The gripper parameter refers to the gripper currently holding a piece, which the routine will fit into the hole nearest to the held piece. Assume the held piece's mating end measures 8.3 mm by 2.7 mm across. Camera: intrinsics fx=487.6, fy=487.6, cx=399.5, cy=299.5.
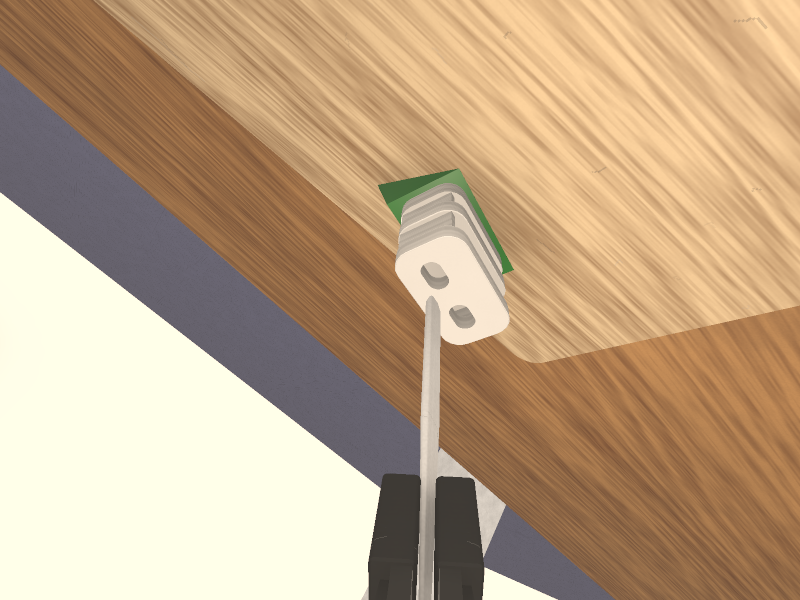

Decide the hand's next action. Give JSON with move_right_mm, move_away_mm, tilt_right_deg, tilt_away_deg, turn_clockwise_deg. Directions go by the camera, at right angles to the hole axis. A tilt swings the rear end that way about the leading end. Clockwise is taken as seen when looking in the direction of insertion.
{"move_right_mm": 0.3, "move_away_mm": 1.4, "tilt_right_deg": 0, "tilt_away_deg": 0, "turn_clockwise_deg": 0}
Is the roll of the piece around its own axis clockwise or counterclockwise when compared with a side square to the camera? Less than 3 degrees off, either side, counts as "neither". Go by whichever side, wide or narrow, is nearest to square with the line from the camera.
Counterclockwise
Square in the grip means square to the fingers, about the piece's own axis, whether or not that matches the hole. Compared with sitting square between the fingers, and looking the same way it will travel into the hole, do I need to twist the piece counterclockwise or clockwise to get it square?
clockwise
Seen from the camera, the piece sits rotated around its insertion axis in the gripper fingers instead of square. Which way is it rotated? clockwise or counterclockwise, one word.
counterclockwise
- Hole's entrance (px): [434, 276]
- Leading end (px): [433, 300]
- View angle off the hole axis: 38 degrees
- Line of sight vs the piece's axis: 41 degrees
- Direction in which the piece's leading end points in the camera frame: [0.07, -0.65, 0.76]
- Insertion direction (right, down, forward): [0.07, -0.65, 0.76]
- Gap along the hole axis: 16.6 mm
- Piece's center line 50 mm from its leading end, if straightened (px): [430, 411]
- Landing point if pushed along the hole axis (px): [434, 273]
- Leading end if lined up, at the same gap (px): [434, 303]
